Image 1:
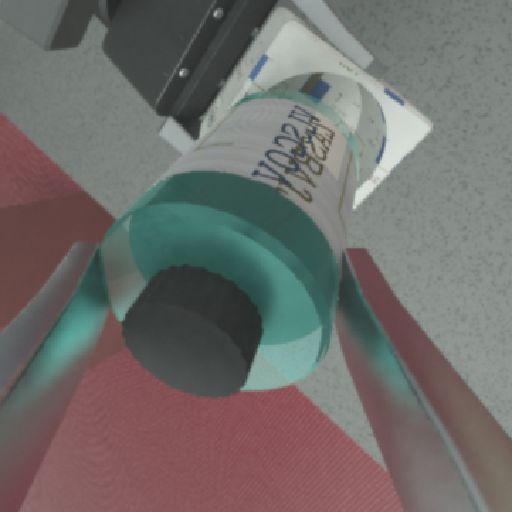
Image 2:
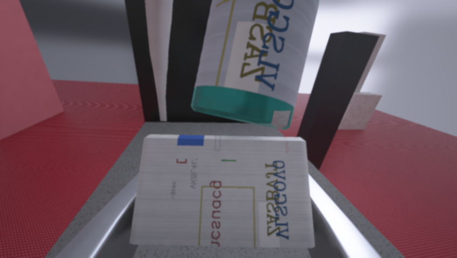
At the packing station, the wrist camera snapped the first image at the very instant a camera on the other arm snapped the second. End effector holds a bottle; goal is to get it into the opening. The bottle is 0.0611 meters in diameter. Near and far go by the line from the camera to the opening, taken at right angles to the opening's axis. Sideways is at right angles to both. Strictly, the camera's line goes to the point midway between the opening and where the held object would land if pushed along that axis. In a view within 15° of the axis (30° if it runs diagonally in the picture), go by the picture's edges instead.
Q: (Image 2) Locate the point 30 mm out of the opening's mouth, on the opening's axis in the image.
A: (227, 104)
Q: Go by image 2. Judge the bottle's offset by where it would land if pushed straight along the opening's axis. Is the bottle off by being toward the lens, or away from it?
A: Toward the lens, 12 mm.
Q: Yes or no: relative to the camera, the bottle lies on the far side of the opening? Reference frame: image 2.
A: No
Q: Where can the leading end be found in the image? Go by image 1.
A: (282, 161)
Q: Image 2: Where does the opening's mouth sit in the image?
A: (226, 145)
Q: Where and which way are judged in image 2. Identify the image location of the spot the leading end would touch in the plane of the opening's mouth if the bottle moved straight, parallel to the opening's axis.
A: (238, 143)
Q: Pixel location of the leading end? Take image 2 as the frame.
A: (238, 120)
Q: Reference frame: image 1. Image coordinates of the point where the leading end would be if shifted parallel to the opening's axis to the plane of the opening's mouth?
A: (279, 146)
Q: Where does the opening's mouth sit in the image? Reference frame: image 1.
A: (311, 146)
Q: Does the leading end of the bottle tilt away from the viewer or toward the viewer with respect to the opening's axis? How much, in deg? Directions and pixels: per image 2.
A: 15° away
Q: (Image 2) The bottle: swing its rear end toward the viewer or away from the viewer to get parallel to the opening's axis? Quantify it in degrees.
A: 15° away
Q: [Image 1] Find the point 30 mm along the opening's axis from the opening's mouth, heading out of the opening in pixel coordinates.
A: (324, 179)
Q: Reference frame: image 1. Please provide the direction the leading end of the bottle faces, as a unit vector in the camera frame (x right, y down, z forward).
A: [0.33, -0.51, 0.80]
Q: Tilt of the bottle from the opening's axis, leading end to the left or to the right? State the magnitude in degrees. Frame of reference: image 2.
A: 11° left
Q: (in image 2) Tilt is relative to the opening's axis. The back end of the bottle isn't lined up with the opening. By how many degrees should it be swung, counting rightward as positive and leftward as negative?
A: -11°
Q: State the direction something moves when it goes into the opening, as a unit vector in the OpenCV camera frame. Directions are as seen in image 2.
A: [-0.02, 0.98, -0.21]
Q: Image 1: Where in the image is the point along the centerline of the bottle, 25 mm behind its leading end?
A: (266, 191)
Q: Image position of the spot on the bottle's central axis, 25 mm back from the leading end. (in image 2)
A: (247, 81)
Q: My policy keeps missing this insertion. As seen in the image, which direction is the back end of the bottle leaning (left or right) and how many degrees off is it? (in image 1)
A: Left, 18 degrees
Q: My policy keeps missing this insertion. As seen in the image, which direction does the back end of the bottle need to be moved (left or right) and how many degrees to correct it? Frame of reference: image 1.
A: Right, 18 degrees
